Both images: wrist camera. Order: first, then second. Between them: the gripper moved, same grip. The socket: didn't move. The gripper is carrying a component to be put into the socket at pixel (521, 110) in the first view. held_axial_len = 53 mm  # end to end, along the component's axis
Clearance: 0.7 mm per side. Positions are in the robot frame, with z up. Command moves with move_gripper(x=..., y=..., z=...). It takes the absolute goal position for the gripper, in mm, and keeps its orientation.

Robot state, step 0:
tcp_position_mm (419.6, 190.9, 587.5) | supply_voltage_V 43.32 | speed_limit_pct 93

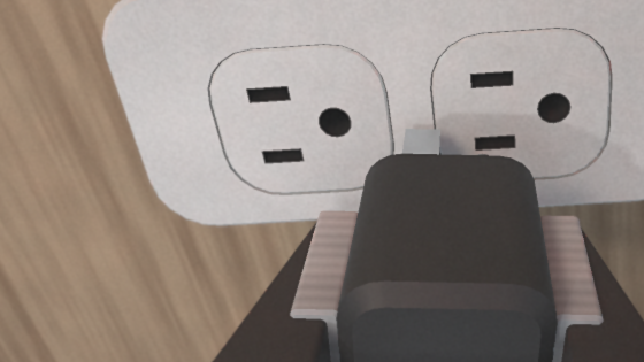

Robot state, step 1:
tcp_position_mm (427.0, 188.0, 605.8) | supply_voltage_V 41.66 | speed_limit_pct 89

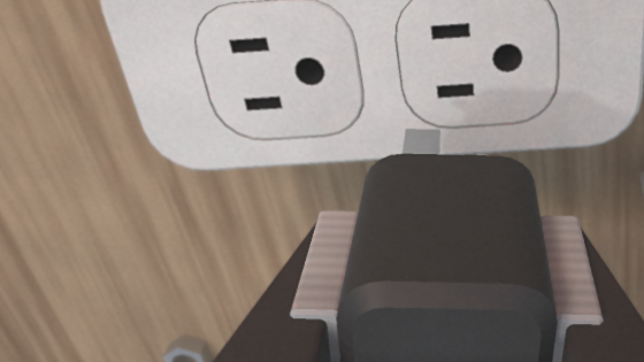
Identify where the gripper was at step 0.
(419.6, 190.9, 587.5)
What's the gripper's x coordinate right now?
427.0
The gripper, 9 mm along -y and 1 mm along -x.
move_gripper(x=426.0, y=179.0, z=605.8)
